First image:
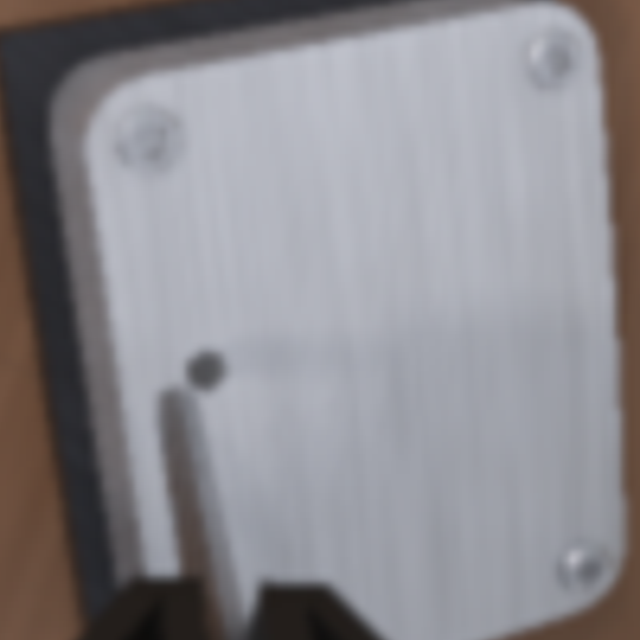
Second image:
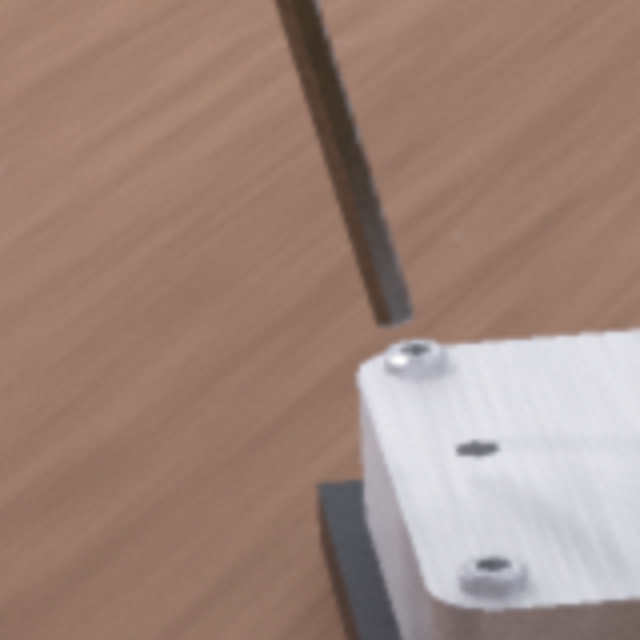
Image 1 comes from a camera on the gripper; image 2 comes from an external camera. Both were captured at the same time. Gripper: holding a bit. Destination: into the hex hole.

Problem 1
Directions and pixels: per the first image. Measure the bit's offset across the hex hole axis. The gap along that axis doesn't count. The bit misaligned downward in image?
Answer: No

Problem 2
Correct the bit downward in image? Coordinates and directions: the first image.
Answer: Yes

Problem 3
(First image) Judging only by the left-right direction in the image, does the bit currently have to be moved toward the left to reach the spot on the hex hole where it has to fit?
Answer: No

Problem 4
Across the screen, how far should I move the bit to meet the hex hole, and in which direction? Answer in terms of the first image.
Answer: 7 mm to the right

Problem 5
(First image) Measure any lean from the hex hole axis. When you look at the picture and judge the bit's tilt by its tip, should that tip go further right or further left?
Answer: The tip should go further left.

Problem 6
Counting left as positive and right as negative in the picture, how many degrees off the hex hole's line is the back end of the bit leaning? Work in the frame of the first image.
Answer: 14°

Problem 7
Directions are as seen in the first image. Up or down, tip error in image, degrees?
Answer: Up 2°

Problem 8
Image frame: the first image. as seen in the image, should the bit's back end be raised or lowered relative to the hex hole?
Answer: it should be raised.
